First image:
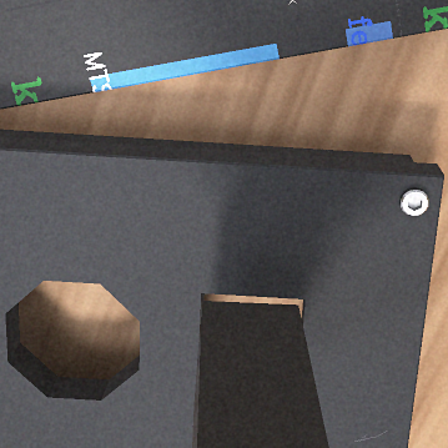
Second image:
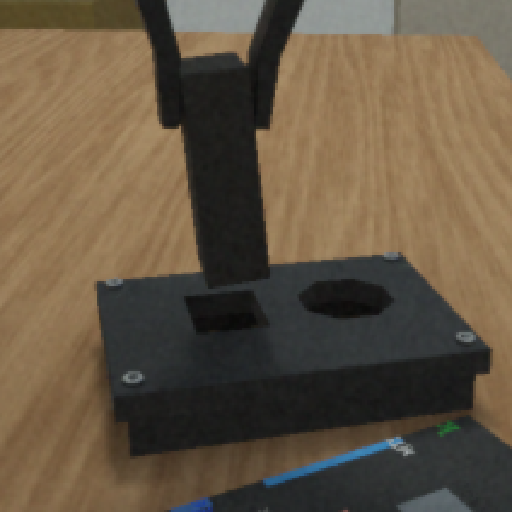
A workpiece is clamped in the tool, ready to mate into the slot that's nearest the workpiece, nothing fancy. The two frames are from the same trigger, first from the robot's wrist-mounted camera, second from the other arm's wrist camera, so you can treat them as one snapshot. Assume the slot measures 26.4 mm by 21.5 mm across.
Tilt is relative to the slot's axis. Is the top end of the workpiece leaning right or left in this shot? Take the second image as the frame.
Left.
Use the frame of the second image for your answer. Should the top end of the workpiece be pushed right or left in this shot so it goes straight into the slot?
Right.
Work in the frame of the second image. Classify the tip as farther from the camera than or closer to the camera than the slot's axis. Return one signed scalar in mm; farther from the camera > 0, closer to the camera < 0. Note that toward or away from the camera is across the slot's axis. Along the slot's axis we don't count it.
-10.3
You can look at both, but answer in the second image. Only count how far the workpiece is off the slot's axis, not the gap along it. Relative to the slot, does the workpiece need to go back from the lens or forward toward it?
Back from the lens, 10.3 mm.
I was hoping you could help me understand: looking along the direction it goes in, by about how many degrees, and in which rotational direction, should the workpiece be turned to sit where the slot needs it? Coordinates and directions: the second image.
2° counterclockwise
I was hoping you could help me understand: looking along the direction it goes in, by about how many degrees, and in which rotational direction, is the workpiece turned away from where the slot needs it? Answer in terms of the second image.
2° clockwise
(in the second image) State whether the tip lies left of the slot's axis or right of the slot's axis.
Right
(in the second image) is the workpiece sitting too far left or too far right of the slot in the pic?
too far right
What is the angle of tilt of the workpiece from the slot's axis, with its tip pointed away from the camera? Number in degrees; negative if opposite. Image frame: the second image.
1
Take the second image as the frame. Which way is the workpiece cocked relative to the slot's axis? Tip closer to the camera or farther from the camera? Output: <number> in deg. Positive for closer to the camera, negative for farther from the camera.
-1
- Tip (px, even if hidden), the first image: [245, 355]
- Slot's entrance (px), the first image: [250, 352]
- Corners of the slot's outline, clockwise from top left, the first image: [201, 293], [305, 299], [296, 408], [197, 403]
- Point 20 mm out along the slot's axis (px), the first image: [245, 412]
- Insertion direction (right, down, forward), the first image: [0.01, -0.29, 0.96]
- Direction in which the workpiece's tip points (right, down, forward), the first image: [-0.09, -0.30, 0.95]
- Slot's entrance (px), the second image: [225, 310]
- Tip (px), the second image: [233, 268]
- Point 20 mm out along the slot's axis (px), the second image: [224, 247]
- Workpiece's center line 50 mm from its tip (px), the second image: [213, 95]
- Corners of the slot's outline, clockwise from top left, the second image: [183, 296], [252, 289], [270, 326], [196, 334]
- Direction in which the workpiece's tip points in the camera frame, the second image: [0.08, 0.94, 0.33]
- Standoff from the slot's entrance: 17.6 mm
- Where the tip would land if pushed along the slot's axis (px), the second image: [234, 326]
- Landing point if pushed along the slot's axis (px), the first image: [249, 307]
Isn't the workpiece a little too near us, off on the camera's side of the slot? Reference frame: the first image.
Yes
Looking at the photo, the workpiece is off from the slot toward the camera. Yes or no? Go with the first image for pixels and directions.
Yes
